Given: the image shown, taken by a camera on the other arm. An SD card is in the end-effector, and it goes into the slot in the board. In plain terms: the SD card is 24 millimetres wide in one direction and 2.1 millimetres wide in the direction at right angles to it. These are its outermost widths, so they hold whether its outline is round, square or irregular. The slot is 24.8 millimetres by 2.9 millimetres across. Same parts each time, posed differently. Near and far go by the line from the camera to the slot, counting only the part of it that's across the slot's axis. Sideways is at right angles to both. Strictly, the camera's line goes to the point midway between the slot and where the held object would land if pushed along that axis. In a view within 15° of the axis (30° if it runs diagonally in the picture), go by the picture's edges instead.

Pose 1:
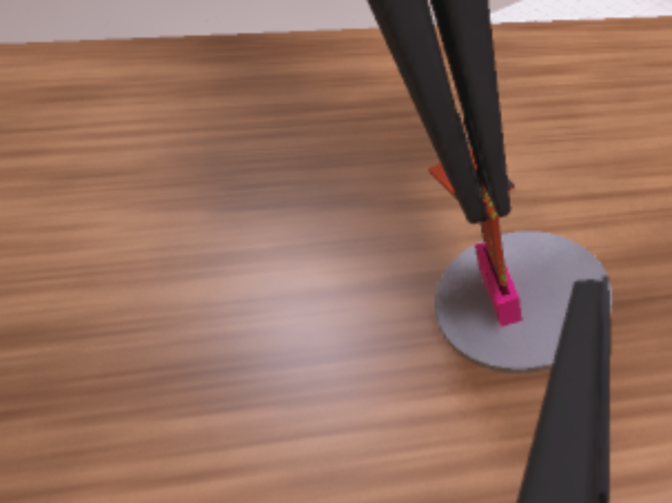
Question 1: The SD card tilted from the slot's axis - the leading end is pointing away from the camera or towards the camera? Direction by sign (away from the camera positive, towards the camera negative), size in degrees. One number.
0
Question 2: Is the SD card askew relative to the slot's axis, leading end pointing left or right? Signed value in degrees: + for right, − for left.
0
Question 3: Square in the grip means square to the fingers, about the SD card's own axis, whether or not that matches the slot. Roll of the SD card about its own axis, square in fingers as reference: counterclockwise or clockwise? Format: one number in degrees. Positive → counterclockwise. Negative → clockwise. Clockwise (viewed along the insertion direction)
0
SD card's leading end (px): (494, 260)
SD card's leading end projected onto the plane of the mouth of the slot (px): (496, 269)
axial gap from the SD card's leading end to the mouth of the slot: 4.8 mm

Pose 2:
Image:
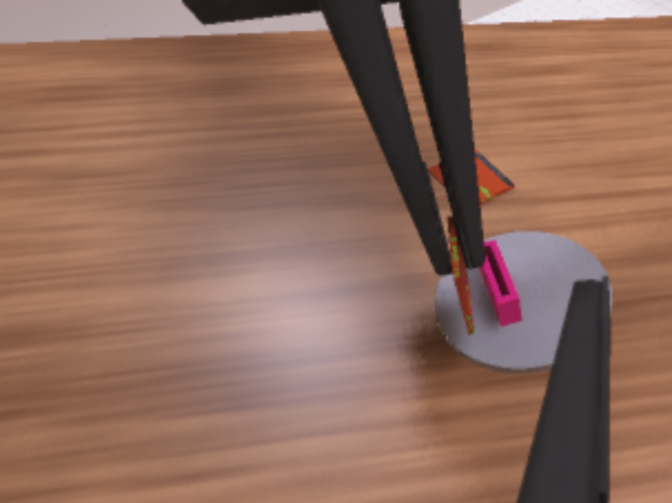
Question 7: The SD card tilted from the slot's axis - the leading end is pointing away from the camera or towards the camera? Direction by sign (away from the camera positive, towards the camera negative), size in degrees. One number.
4
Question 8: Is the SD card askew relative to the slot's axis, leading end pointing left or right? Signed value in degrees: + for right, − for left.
1
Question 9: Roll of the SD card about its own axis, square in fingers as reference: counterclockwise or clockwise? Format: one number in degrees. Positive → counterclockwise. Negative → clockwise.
-8
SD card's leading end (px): (468, 305)
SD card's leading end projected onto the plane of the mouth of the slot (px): (468, 307)
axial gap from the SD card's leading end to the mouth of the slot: 1.3 mm

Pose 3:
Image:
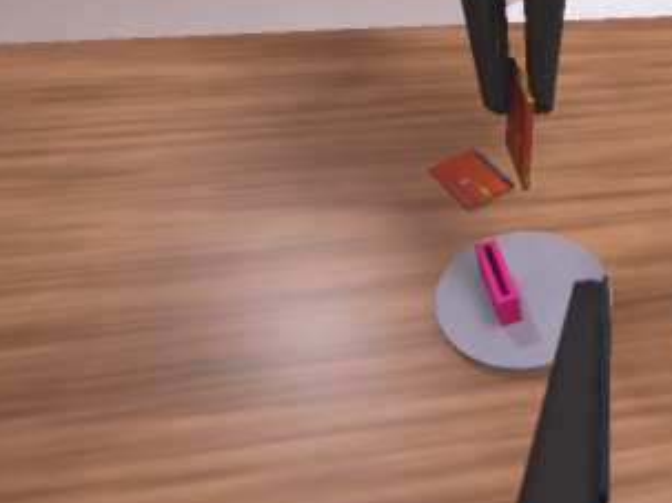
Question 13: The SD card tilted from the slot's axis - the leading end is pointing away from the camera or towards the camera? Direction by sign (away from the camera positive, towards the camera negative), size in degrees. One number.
-1
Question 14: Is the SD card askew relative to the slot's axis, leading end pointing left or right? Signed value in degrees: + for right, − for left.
-6
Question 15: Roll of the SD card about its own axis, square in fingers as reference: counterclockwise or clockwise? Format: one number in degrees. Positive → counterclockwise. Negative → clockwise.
21
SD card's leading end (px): (517, 167)
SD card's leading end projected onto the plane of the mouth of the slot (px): (524, 243)
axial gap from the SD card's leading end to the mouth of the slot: 36.4 mm

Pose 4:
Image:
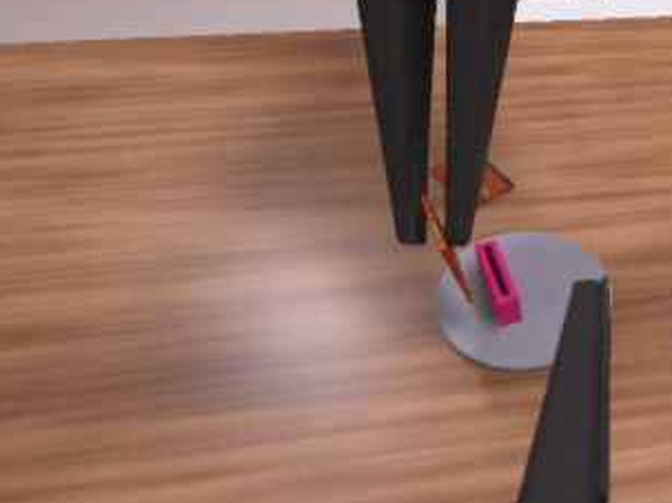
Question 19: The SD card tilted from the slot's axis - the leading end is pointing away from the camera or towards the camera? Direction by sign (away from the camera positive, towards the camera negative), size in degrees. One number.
5
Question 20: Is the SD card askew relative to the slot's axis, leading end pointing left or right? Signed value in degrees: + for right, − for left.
9
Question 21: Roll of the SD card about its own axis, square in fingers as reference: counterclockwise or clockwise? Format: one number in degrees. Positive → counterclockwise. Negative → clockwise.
26
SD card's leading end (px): (462, 276)
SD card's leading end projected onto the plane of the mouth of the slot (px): (462, 278)
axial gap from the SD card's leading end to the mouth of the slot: 1.1 mm

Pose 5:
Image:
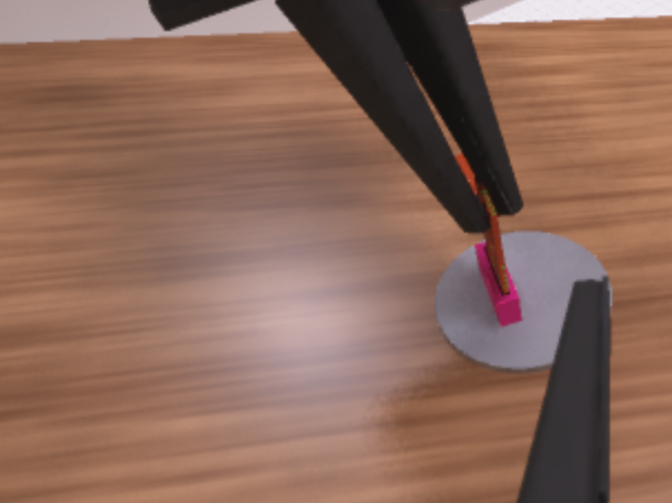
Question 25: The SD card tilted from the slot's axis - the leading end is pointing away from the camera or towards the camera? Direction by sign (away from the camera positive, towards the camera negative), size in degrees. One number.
-9
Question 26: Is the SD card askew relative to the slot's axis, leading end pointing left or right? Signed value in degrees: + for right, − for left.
1
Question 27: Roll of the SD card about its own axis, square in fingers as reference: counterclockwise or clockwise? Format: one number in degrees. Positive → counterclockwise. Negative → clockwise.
-21
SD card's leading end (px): (498, 272)
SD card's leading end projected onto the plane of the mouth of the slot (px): (499, 276)
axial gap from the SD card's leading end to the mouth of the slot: 2.6 mm

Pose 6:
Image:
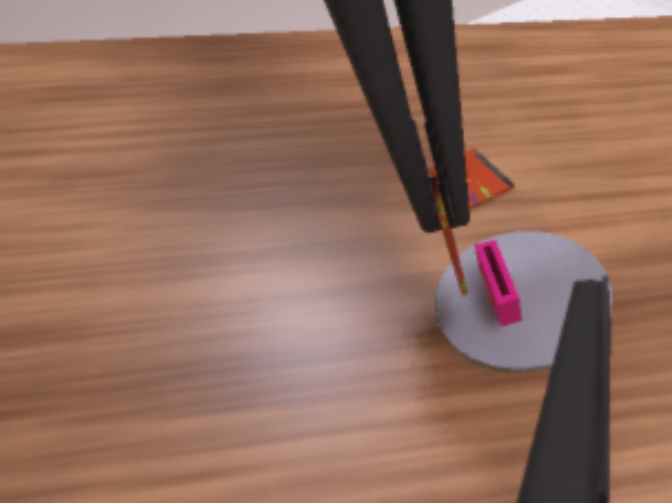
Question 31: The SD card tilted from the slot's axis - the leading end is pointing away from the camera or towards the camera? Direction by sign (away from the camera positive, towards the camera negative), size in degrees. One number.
-2
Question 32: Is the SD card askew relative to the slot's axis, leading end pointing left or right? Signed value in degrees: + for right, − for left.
3
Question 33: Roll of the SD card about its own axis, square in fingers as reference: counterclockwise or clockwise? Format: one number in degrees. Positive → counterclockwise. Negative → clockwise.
-4
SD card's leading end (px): (459, 270)
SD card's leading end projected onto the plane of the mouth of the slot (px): (461, 280)
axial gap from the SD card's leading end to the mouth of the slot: 5.3 mm

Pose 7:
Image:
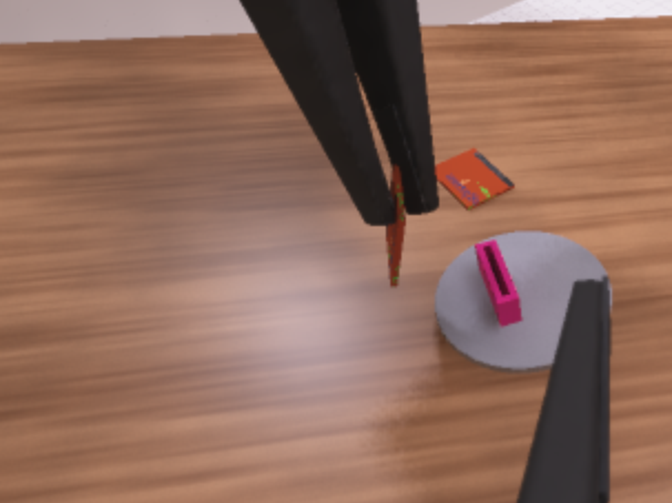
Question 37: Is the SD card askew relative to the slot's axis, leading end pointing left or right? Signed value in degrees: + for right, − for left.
-16
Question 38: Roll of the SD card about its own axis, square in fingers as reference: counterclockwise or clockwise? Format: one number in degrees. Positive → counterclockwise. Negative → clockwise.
-26
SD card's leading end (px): (391, 259)
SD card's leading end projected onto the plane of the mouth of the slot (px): (396, 276)
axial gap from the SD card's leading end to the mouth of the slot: 8.7 mm

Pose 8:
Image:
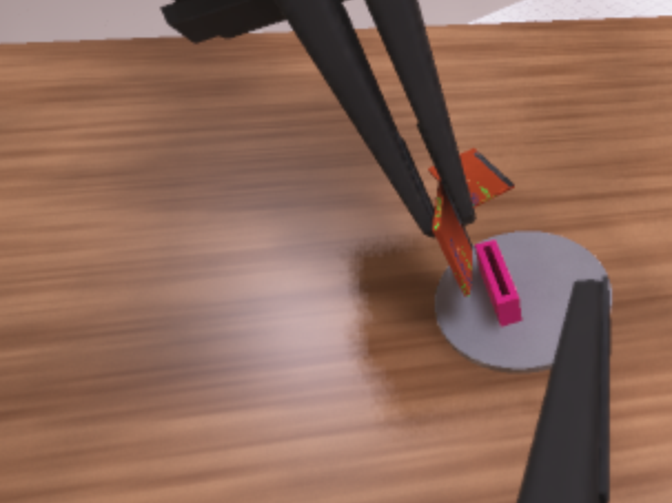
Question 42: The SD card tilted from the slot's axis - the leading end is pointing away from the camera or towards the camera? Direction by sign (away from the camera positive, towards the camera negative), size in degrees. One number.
-4
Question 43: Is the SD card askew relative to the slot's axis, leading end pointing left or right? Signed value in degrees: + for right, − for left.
9
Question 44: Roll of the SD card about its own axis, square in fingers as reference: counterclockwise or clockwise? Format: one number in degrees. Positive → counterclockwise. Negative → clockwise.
-16
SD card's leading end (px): (469, 271)
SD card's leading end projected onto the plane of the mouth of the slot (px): (469, 272)
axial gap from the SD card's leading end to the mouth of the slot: 0.8 mm
